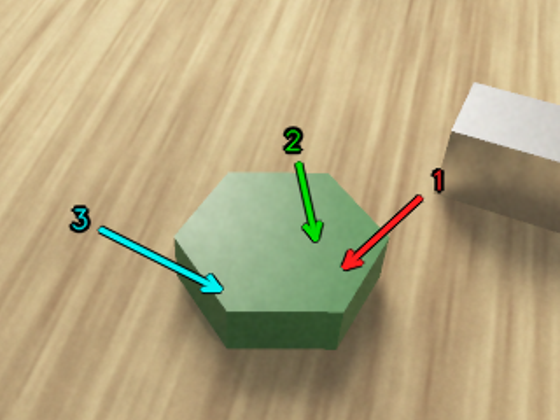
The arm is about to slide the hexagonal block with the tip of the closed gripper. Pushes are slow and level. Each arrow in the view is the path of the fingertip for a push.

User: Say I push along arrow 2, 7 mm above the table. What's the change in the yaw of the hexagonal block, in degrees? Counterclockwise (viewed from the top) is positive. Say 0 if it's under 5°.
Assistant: -15
